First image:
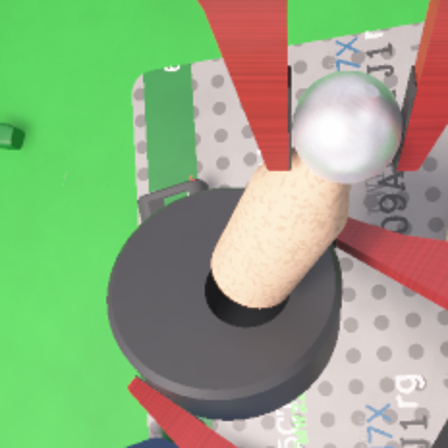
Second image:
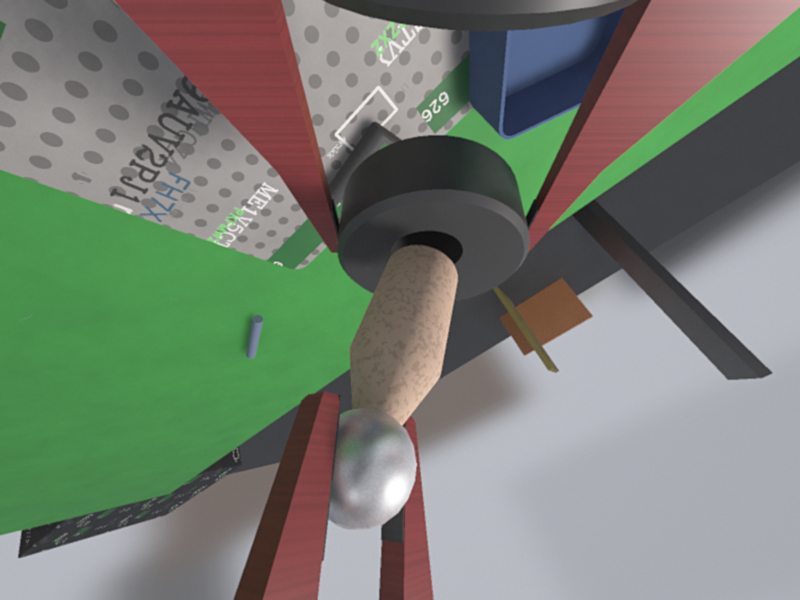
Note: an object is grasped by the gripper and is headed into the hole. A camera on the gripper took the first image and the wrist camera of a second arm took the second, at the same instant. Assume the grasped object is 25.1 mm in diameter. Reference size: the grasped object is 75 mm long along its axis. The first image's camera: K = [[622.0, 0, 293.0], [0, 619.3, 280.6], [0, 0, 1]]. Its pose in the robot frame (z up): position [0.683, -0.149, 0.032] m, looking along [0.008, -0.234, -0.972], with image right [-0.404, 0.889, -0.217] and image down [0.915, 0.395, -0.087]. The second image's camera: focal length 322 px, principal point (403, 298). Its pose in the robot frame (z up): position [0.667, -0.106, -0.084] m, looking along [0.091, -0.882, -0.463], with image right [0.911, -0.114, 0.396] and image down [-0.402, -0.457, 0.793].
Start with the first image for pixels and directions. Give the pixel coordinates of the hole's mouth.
(247, 287)
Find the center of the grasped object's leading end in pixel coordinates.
(253, 269)
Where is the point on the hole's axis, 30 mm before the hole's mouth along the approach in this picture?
(235, 237)
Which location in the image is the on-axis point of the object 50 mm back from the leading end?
(320, 167)
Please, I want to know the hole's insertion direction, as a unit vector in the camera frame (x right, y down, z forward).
[0.04, 0.44, 0.90]
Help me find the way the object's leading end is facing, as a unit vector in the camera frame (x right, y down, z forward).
[-0.35, 0.44, 0.83]
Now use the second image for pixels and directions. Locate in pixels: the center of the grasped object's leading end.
(421, 274)
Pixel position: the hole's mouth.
(426, 253)
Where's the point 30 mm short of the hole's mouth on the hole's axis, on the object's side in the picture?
(429, 329)
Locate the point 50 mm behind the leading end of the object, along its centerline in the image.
(381, 404)
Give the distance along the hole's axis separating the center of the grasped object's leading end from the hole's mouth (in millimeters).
10.1 mm
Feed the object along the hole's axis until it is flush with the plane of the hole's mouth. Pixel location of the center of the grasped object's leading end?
(420, 250)
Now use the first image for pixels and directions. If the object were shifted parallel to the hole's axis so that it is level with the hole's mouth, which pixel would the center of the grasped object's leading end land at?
(256, 284)
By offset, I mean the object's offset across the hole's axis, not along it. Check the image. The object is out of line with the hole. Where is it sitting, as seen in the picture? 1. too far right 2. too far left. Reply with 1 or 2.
1
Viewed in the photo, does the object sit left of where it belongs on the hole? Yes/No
No
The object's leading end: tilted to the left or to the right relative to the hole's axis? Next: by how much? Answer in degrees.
left, 22°
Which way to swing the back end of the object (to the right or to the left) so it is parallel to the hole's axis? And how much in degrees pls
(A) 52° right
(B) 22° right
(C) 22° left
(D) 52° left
C
